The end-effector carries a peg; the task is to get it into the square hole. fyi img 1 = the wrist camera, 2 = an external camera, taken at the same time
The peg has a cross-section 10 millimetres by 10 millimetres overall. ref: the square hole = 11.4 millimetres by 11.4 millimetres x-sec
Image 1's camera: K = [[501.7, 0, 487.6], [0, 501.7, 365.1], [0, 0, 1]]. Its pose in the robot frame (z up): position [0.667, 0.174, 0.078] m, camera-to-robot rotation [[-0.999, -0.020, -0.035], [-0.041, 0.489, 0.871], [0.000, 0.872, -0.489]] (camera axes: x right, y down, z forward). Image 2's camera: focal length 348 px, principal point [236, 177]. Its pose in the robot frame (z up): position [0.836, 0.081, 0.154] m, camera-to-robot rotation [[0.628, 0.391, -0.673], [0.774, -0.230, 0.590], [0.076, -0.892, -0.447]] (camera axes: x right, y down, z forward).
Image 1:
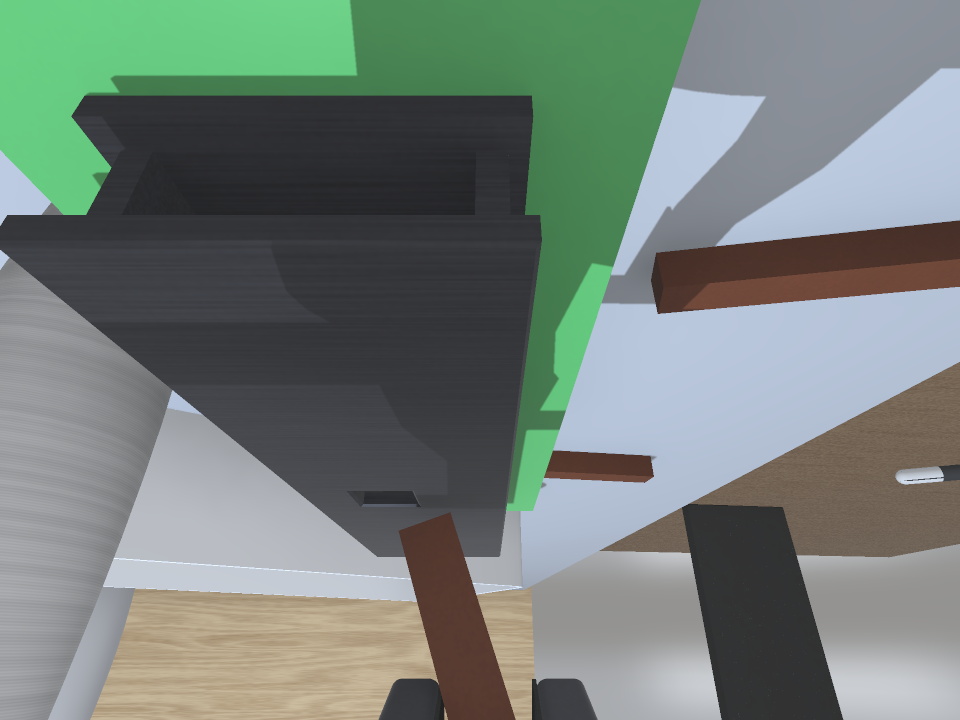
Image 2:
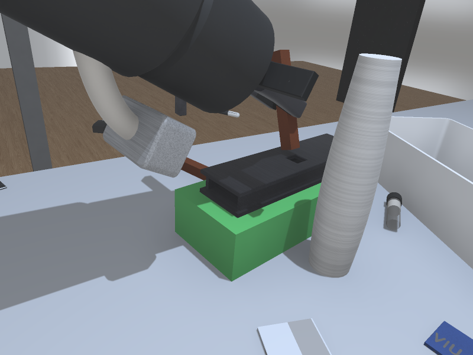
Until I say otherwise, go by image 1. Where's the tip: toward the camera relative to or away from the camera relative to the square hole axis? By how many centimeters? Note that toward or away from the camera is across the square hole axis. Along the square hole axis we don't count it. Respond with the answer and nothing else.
away, 0.06 cm
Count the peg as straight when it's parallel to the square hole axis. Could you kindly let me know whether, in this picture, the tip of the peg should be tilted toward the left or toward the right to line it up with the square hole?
The tip should be tilted toward the right.
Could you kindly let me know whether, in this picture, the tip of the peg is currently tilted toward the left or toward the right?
The tip is tilted toward the left.
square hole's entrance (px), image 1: [385, 499]
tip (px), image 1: [427, 526]
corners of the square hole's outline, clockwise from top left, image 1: [349, 491], [411, 491], [418, 506], [363, 506]
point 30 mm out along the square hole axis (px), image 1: [367, 680]
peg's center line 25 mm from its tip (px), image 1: [468, 667]
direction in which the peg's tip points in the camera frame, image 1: [-0.34, -0.83, 0.45]
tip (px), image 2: [290, 148]
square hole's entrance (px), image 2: [296, 158]
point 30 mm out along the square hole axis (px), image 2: [302, 120]
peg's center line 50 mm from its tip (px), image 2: [282, 81]
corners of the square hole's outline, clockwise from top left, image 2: [285, 157], [295, 154], [307, 159], [297, 163]
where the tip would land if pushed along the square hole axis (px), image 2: [289, 154]
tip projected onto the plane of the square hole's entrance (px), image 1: [428, 501]
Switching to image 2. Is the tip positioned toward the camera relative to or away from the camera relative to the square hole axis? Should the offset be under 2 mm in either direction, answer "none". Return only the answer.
away
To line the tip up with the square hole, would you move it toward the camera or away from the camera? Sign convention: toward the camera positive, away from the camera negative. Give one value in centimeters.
0.64
